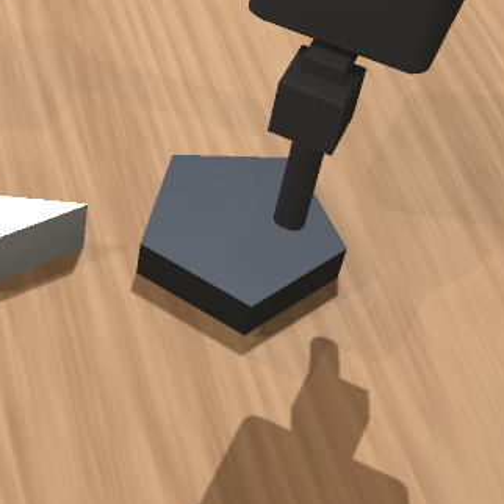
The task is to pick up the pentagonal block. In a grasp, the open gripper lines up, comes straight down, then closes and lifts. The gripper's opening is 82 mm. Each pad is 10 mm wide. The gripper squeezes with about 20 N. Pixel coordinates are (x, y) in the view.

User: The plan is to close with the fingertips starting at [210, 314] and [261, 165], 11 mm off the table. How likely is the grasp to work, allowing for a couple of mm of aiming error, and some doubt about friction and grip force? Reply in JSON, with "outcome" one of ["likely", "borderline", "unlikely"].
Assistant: {"outcome": "borderline"}
